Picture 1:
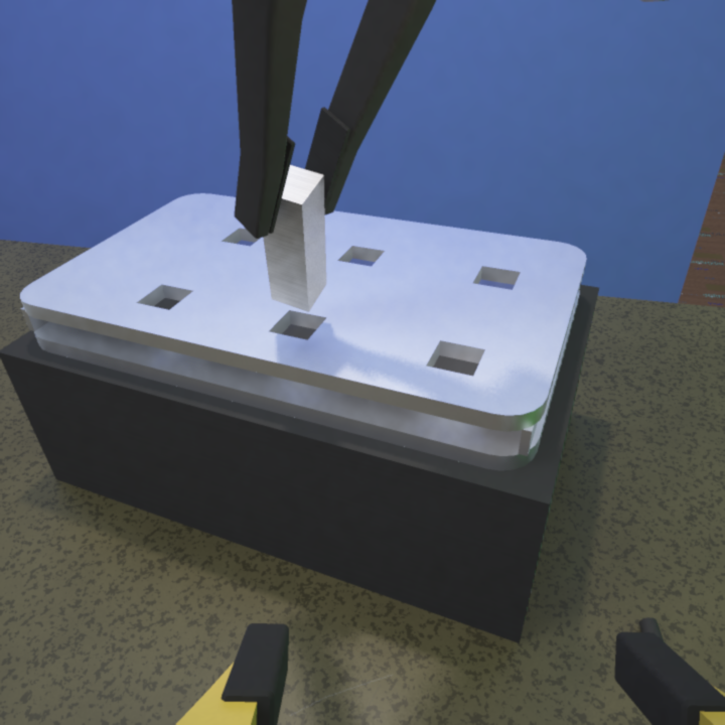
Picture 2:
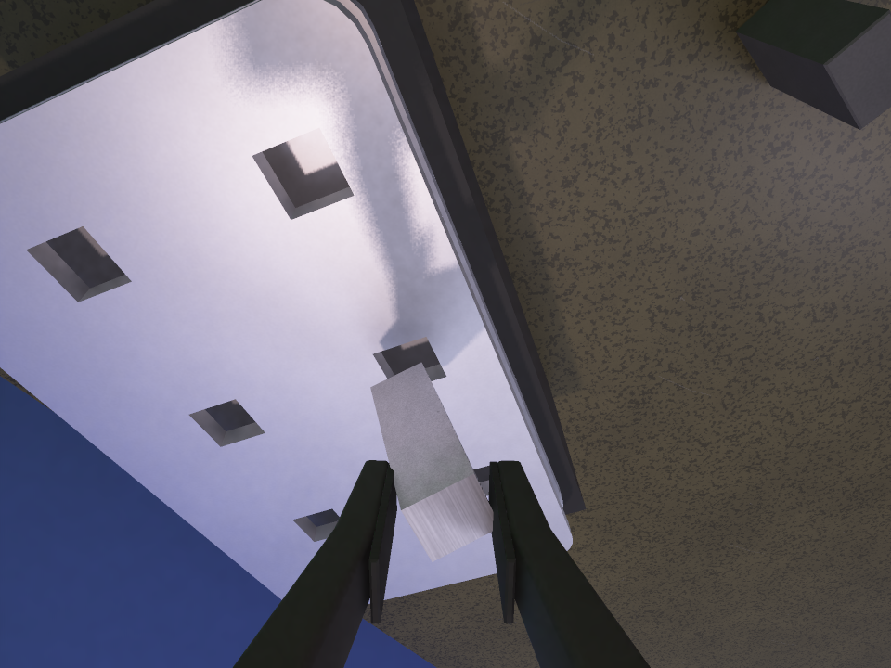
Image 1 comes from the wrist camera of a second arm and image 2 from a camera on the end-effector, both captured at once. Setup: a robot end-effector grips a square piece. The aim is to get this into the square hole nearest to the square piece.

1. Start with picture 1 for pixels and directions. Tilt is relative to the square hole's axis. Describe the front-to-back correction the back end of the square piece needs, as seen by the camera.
Leaning away from the camera
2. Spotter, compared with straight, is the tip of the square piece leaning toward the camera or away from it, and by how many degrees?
Away from the camera, 18°
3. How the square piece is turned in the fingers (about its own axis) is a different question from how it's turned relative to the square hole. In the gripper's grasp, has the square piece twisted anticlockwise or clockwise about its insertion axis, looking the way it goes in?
Anticlockwise
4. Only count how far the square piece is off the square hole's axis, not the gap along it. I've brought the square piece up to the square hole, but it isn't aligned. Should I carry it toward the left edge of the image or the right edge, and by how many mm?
The left edge, 2 mm
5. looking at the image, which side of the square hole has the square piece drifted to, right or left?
right
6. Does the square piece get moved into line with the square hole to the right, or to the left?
left
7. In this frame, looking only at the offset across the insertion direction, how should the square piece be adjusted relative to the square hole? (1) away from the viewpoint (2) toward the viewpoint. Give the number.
1
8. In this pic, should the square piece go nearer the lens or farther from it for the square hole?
Farther
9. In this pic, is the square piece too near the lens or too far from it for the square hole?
Too near
